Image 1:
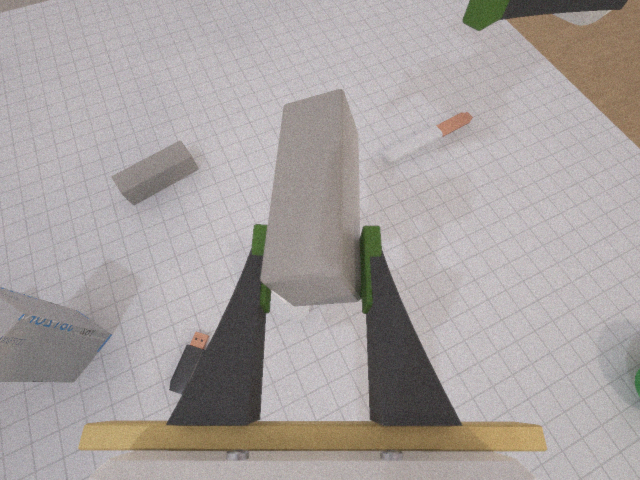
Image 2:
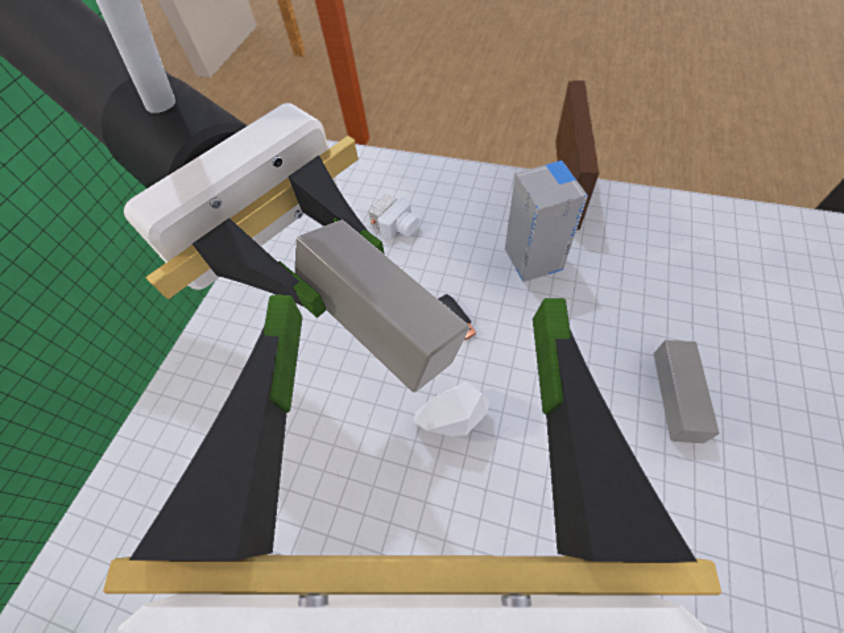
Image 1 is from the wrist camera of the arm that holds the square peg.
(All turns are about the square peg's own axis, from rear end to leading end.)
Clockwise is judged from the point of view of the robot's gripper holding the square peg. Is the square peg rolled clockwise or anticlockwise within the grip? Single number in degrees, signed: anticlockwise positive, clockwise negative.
21
